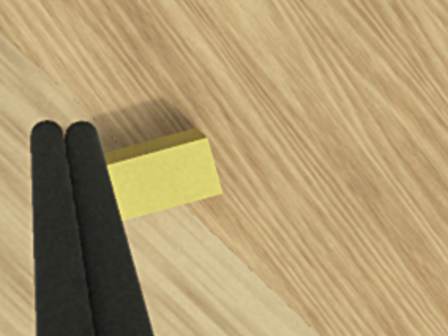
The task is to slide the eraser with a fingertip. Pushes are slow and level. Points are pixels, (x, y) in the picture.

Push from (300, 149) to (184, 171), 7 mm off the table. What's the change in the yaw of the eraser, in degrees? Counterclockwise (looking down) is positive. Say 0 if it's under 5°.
0
